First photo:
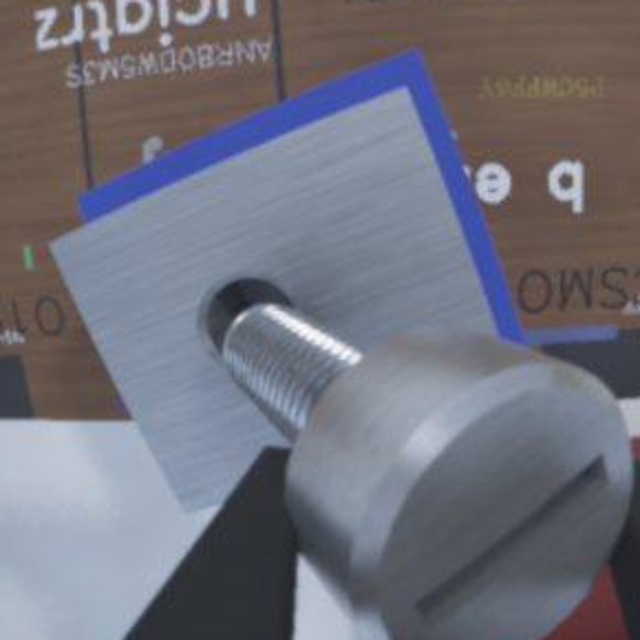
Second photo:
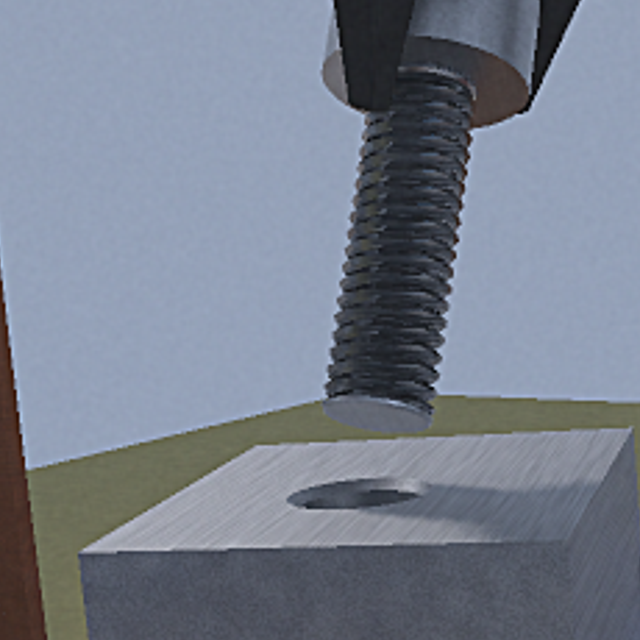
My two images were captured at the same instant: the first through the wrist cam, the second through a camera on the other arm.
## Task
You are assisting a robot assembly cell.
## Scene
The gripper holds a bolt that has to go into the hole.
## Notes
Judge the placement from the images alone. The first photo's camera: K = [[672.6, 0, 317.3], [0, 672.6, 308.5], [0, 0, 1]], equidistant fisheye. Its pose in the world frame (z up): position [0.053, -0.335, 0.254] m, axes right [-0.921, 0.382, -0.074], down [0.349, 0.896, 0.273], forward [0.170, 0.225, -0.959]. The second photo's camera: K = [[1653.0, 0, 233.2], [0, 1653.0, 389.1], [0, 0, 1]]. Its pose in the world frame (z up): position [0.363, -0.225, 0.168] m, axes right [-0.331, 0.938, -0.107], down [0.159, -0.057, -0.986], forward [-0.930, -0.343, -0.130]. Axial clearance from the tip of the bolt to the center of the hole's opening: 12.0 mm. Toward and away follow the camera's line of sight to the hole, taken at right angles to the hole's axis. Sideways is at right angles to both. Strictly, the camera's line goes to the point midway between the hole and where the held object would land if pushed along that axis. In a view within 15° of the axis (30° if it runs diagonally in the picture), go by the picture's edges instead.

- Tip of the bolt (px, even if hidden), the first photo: (266, 348)
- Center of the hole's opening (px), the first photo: (250, 325)
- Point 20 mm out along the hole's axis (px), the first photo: (233, 355)
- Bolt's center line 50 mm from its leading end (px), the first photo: (377, 434)
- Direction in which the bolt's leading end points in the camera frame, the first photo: [-0.38, -0.19, 0.90]
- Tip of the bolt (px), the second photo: (376, 418)
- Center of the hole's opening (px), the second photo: (359, 493)
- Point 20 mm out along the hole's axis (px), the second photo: (347, 378)
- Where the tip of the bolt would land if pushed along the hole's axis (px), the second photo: (383, 486)
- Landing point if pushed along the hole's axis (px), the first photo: (274, 330)
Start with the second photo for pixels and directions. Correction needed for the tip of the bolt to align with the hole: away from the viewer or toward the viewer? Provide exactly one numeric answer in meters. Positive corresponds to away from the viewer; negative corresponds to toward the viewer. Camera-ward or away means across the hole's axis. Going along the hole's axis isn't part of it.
-0.004
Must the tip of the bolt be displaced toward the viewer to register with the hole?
Yes
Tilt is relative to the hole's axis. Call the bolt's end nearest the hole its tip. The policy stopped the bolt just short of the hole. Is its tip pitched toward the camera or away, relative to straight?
Its tip is pitched toward the camera.
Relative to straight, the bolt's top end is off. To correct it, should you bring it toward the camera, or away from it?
toward
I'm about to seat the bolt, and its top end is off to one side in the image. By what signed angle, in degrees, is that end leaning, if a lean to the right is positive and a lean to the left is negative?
13°
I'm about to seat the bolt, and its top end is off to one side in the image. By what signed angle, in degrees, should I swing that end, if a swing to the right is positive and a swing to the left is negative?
-13°
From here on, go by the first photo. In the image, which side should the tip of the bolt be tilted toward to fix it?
Right
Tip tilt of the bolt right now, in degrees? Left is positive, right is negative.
+22°
